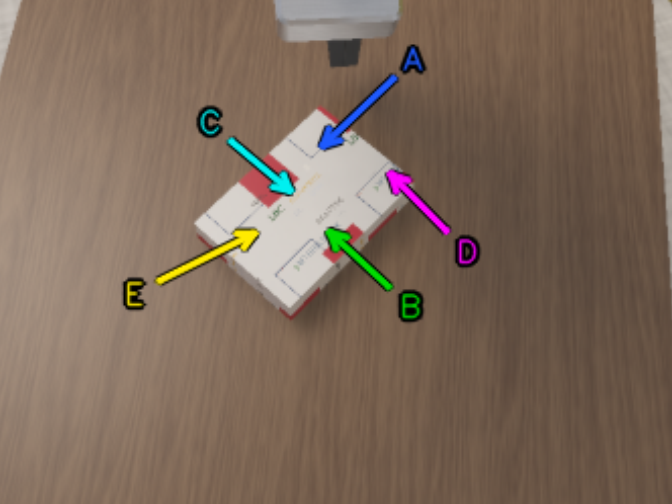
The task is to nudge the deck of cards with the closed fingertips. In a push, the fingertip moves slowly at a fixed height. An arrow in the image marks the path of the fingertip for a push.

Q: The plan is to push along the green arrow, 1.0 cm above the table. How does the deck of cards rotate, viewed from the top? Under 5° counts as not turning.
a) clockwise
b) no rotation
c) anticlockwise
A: b
